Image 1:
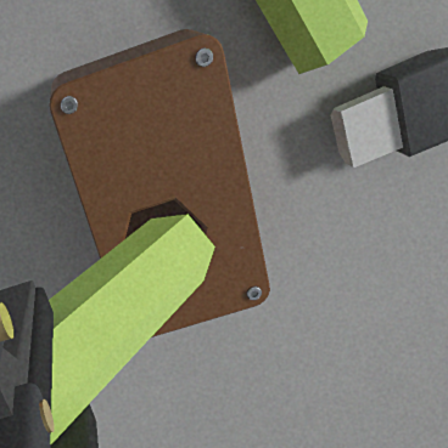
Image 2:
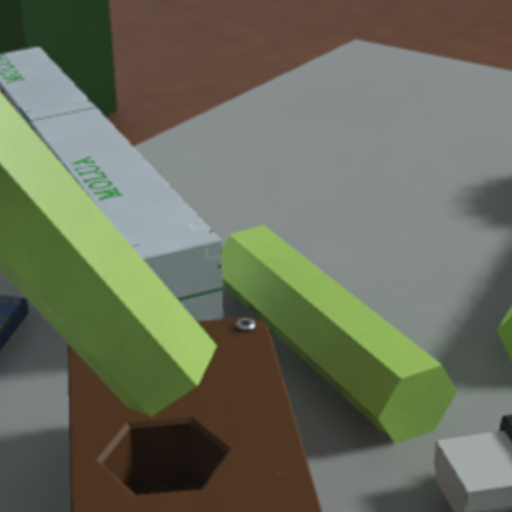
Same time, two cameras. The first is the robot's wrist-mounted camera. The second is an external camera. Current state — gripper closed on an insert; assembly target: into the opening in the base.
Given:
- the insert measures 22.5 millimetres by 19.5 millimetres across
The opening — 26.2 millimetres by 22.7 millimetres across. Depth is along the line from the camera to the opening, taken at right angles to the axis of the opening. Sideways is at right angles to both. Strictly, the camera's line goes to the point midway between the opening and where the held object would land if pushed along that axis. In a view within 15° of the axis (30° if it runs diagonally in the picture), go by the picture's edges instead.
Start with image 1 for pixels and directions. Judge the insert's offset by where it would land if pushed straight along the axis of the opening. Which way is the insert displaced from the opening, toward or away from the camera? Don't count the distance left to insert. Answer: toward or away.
toward

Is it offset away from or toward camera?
Toward

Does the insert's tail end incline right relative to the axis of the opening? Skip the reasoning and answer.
No

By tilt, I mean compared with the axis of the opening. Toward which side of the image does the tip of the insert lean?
Right
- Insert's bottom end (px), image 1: (177, 250)
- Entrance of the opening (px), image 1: (162, 242)
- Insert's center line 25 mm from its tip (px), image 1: (134, 289)
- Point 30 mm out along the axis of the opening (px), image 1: (178, 281)
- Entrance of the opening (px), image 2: (163, 454)
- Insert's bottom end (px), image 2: (171, 376)
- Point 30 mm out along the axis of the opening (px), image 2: (156, 332)
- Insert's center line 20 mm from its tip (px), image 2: (109, 307)
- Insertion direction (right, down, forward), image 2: [0.09, 0.80, 0.59]
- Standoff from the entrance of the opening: 17.2 mm
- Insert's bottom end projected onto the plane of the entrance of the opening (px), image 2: (174, 443)
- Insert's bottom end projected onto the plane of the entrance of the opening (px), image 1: (168, 229)
